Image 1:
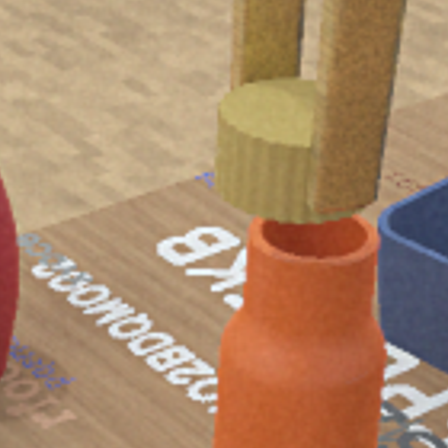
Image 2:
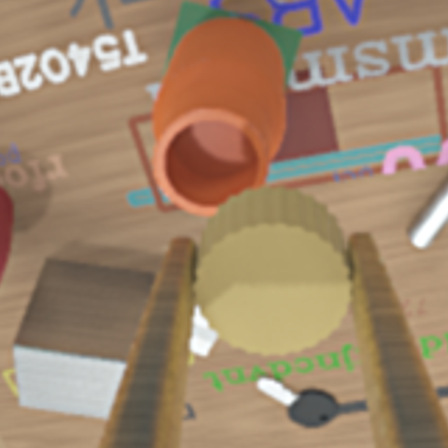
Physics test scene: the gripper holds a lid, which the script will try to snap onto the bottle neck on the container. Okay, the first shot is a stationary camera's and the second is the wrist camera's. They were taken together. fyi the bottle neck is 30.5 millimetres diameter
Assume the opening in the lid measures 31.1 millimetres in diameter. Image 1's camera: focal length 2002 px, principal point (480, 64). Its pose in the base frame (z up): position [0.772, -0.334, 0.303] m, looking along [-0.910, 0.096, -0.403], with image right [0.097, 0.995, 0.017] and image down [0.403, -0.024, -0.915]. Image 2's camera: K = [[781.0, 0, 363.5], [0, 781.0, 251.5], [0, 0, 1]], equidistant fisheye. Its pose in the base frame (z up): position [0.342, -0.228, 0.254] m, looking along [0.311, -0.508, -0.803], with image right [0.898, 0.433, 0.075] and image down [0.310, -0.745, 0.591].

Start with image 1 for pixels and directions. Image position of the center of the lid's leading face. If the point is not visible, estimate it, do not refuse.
(295, 185)

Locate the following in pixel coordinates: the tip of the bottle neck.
(314, 232)

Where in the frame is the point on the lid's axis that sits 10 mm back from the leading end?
(298, 144)

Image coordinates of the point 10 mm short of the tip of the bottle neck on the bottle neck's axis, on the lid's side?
(317, 194)

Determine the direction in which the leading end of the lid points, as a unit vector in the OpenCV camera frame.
[-0.11, 0.92, 0.38]

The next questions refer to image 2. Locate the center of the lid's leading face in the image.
(272, 251)

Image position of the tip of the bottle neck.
(210, 164)

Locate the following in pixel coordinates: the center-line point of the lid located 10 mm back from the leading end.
(272, 273)

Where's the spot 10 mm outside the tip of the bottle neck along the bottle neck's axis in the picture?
(208, 181)

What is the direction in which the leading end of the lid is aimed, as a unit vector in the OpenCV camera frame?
[-0.11, -0.51, 0.85]

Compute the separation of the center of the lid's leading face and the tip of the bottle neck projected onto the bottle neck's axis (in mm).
21.5

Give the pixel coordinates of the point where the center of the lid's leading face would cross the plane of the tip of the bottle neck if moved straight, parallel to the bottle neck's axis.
(272, 209)

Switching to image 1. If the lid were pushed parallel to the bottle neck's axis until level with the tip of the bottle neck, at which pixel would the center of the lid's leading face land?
(287, 272)

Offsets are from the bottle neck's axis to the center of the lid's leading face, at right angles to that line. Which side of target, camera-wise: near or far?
Near.

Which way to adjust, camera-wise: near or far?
Far.

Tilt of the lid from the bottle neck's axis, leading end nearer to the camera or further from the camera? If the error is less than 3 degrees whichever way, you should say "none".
none

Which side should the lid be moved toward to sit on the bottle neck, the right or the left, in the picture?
right

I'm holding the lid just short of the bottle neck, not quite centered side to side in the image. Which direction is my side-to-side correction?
Rightward.

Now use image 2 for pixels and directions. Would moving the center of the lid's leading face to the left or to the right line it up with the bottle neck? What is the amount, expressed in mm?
16.9 mm left

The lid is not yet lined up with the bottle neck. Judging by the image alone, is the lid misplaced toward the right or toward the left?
Toward the right
